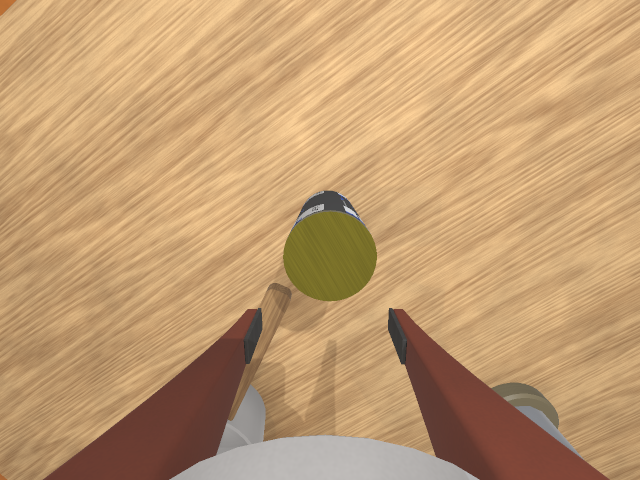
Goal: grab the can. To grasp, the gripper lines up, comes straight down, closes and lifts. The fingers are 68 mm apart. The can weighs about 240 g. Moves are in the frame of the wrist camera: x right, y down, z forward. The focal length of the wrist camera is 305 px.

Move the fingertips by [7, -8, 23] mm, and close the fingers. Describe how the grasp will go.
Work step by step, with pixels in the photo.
Open fingertips: [280, 295] and [391, 295]
Their height above the table: 125 mm
Way in: clear.
The fingers overlap it by 9 mm from their tips.
They meet a corner or a slope.
That's too steep for friction to hold.
Answer: It slips out as the fingers close.
